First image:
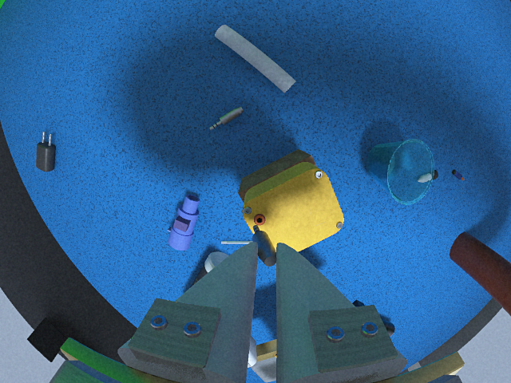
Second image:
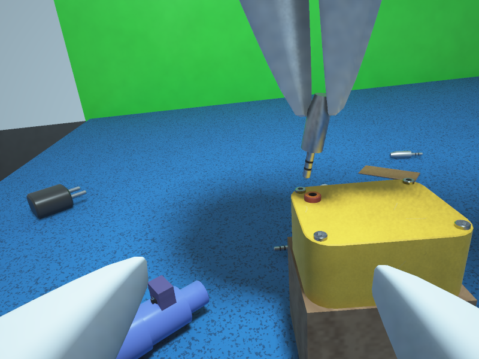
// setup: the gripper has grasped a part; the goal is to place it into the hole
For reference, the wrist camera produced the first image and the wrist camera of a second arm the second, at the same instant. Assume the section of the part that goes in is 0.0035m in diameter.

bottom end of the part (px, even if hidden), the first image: [255, 227]
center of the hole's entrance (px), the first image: [259, 220]
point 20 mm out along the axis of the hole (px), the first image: [260, 234]
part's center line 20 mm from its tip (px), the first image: [262, 243]
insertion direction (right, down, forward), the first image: [0.00, -0.29, 0.96]
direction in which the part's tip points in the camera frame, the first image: [-0.20, -0.30, 0.94]
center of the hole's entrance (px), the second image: [312, 194]
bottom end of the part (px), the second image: [306, 177]
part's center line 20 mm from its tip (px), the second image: [314, 135]
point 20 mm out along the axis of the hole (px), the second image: [312, 153]
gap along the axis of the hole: 8.6 mm
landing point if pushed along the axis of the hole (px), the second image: [306, 194]
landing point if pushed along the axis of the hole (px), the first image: [255, 221]
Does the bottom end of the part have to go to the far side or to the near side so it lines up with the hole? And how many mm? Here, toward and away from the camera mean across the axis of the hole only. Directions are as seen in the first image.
0.7 mm to the near side
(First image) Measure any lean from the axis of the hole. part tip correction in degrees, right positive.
11
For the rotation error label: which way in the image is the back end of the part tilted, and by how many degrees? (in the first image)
Right, 11°
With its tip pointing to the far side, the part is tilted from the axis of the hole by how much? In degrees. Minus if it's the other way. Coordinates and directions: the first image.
-1
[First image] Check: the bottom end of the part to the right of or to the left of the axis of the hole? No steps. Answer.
left
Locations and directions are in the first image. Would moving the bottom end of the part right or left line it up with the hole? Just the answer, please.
right
